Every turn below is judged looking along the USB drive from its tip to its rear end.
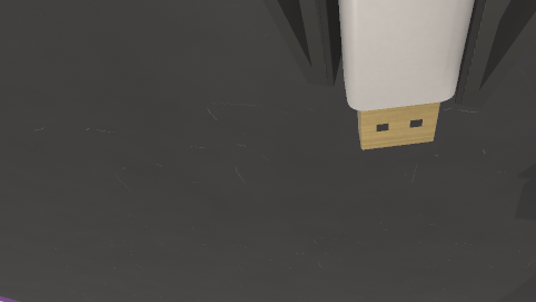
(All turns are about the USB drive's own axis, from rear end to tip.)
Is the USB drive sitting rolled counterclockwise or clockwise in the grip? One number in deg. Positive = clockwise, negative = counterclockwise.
17
